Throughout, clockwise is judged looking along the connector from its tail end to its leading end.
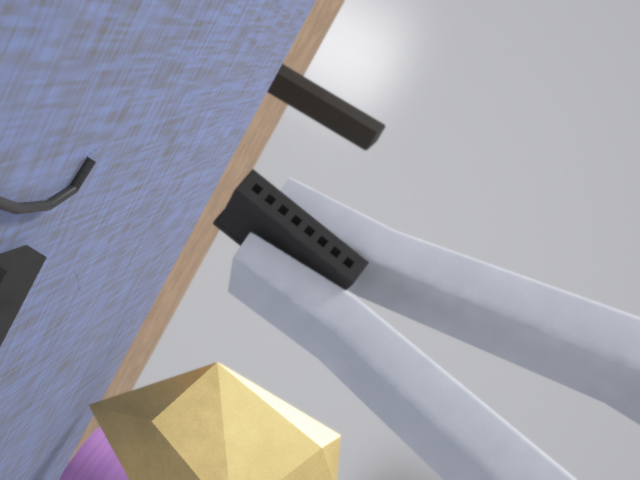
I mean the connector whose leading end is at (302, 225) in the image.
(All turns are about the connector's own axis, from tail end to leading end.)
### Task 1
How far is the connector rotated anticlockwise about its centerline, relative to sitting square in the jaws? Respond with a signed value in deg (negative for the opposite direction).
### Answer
4
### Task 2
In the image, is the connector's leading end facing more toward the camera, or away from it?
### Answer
toward
